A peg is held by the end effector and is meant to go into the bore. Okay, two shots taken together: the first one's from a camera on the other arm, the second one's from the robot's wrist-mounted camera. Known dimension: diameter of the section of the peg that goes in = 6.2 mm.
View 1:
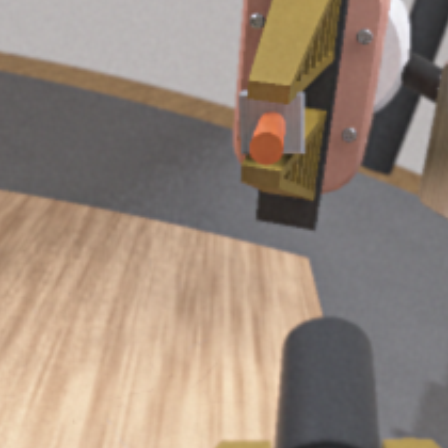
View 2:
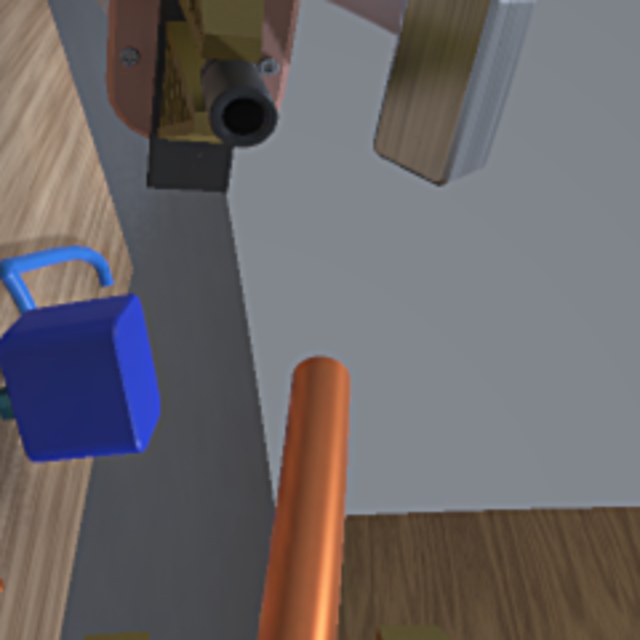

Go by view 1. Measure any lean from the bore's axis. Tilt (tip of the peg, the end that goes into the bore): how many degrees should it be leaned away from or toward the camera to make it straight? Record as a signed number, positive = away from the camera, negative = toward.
12°
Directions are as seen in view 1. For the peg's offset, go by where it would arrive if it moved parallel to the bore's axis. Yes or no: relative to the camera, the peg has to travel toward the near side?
No
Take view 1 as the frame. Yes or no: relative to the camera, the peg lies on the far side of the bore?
No
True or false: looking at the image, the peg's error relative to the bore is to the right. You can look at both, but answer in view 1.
False
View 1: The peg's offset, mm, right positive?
-10.8 mm
